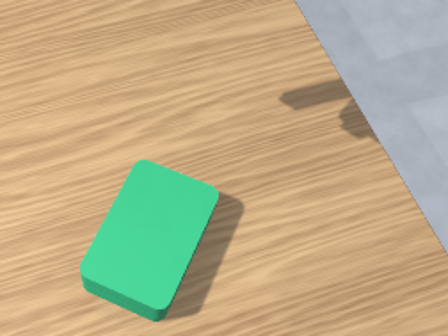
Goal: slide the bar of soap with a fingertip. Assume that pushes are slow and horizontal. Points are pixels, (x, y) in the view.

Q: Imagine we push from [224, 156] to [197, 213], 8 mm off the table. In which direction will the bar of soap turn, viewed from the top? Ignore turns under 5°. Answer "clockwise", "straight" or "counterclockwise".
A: clockwise
